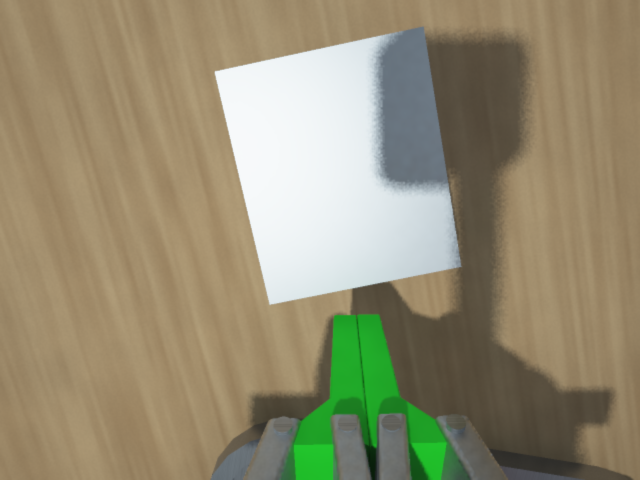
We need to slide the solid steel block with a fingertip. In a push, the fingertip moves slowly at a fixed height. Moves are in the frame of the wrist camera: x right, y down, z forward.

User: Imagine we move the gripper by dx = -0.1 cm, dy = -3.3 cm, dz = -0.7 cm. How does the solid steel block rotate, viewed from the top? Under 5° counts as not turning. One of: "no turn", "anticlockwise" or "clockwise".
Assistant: no turn

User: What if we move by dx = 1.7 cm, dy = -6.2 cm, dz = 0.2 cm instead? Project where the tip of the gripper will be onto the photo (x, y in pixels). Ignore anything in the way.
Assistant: (409, 146)

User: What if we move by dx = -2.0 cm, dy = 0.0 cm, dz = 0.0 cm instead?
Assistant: (292, 339)

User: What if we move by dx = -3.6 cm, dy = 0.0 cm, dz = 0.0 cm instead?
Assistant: (243, 339)

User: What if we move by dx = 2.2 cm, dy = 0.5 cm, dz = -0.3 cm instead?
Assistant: (426, 358)

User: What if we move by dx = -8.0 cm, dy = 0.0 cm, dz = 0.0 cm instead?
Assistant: (106, 339)
